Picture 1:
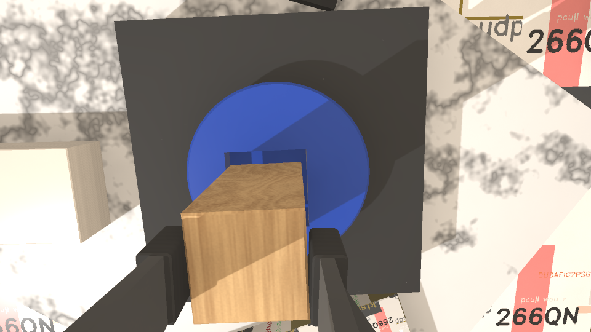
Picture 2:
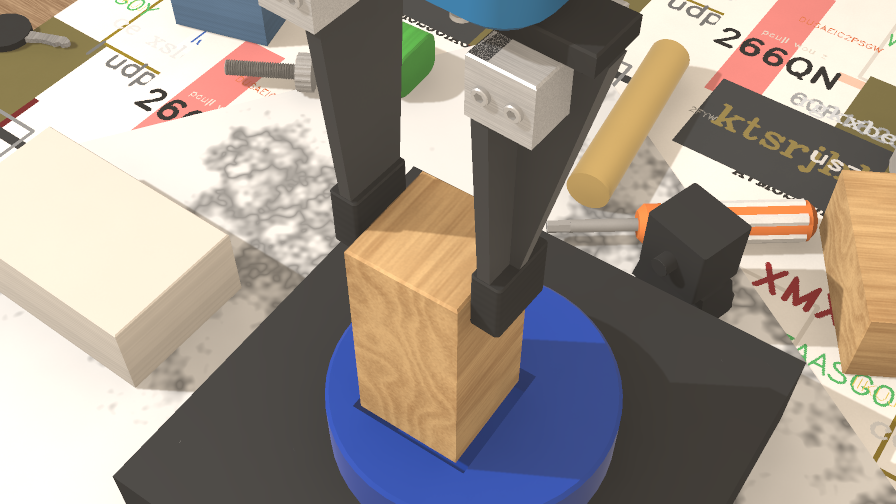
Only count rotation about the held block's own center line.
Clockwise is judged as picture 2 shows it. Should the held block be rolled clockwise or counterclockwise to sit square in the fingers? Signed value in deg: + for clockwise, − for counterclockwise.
3

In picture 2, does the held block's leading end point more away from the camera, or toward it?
away
